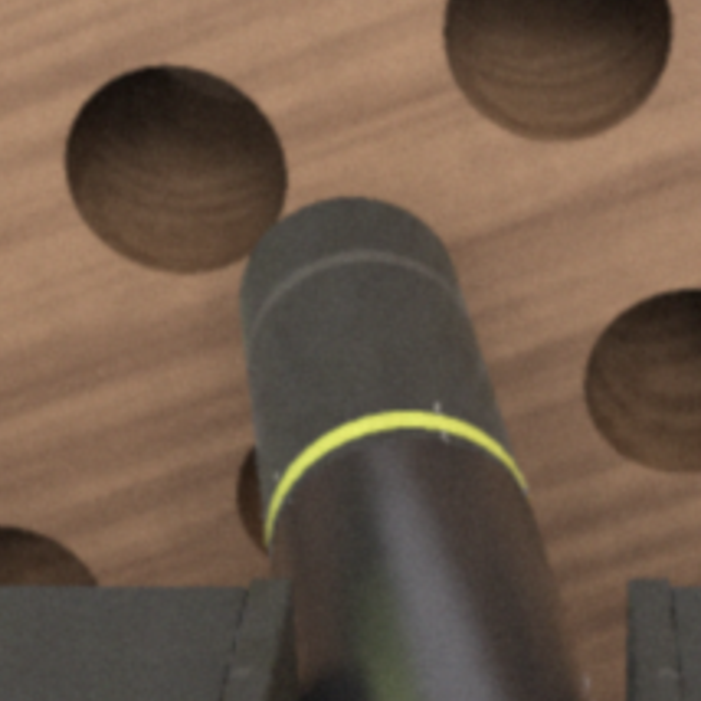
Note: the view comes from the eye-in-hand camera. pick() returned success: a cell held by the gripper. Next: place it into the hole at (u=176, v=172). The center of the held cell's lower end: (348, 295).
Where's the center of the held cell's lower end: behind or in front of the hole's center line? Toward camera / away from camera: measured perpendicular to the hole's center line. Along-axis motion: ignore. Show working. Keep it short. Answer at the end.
Tip at (348, 295), hole at (176, 172)
Gap along the axis ≈ 7.3 mm
Pushed straight in, it lands at (357, 233)
Its miss has a component of 12.8 px away from the viewer
Scale that way ≈ 18.41 px/mm
Offset = 12.8 / 18.41 = 0.7 mm
Final answer: Behind
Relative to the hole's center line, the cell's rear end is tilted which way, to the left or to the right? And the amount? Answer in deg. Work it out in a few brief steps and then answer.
Tip at (348, 295)
30 mm back along its center line: (427, 654)
If it were straight, that would be at (298, 655)
The difference has a component of 125.4 px to the right
At about 27.64 px/mm, that's 125.4 / 27.64 = 4.5 mm
Its rear end leans asin(4.5 / 30) = 9° that way, so its tip points to the left
Final answer: Right, 9°
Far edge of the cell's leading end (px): (325, 387)
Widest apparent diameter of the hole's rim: 228 px
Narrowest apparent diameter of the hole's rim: 204 px
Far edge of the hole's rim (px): (156, 271)
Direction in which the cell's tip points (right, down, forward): [-0.17, -0.56, 0.81]
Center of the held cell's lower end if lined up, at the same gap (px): (156, 232)
